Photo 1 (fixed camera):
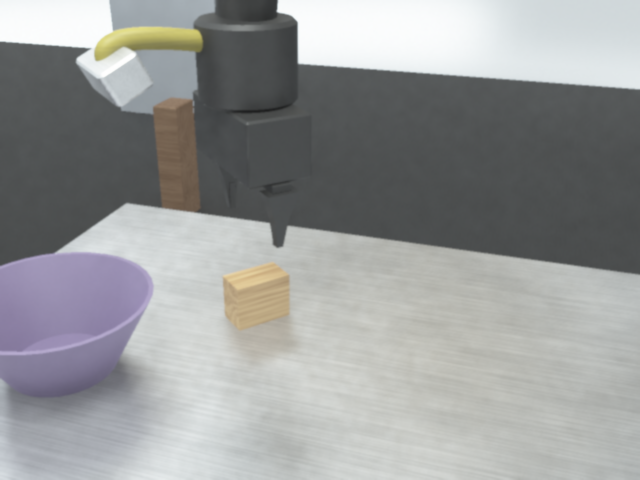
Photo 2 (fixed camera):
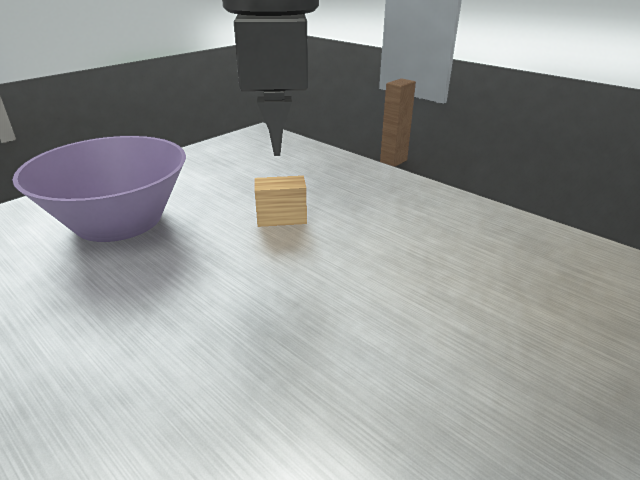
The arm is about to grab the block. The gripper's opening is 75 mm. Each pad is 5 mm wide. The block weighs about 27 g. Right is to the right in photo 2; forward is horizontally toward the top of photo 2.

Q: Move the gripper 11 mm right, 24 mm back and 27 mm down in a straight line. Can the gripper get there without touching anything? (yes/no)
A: yes
